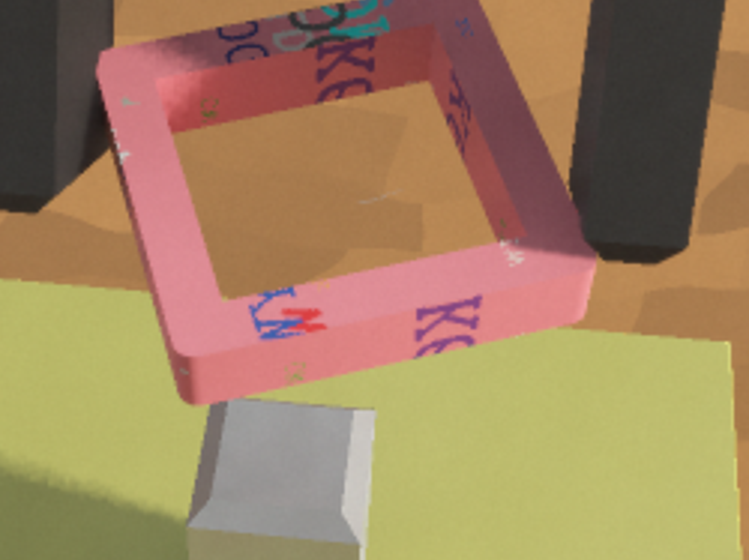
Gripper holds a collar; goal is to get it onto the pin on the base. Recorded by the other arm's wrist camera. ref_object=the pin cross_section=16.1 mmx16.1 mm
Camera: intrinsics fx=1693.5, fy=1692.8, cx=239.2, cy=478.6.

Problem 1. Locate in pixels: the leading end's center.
(332, 210)
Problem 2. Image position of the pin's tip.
(283, 453)
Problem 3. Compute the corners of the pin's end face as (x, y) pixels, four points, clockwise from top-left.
(228, 398), (354, 410), (341, 511), (210, 498)
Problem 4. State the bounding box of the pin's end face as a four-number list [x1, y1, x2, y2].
[210, 398, 354, 511]
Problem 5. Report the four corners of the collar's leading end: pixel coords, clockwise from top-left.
(99, 109), (462, 35), (591, 321), (182, 412)
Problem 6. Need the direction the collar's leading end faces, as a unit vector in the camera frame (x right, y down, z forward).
[0.03, 0.53, 0.85]
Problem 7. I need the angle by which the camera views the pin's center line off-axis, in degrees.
38°
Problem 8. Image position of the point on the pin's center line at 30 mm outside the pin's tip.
(284, 220)
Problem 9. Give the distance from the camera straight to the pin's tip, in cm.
15.9 cm
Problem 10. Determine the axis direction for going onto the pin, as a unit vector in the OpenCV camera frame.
[0.02, 0.61, 0.79]
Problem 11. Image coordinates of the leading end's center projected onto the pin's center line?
(284, 230)
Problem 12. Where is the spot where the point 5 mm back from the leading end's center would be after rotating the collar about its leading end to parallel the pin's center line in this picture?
(334, 163)
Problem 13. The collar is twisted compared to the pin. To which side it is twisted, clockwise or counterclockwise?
Counterclockwise
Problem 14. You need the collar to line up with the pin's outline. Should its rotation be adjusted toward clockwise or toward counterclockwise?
It should be adjusted toward clockwise.
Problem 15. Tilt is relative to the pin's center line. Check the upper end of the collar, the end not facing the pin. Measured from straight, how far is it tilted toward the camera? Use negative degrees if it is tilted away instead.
5°
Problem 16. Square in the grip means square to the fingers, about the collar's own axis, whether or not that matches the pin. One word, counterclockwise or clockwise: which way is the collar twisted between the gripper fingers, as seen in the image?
counterclockwise
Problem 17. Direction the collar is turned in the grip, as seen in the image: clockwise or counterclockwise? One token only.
counterclockwise
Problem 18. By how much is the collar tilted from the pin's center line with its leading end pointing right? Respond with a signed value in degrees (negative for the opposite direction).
1
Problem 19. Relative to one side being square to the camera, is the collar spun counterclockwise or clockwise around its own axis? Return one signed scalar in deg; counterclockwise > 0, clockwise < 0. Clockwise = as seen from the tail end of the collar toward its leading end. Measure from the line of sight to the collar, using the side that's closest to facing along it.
16
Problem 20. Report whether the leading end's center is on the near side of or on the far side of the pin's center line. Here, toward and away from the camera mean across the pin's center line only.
Far side
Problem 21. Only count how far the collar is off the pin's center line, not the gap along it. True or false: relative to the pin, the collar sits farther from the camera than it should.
True
